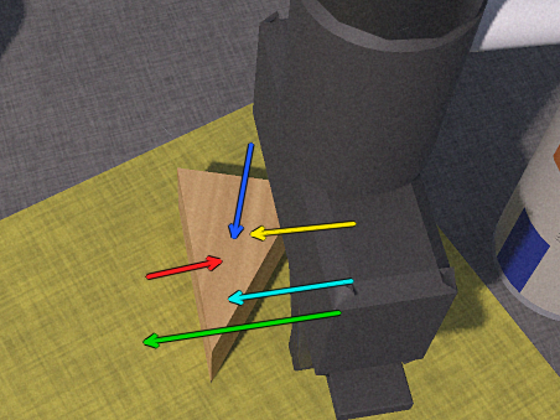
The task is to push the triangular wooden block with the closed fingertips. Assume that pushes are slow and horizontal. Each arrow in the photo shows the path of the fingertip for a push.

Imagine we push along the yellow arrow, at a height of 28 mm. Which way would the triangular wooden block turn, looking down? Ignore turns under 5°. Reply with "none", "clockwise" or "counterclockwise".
counterclockwise
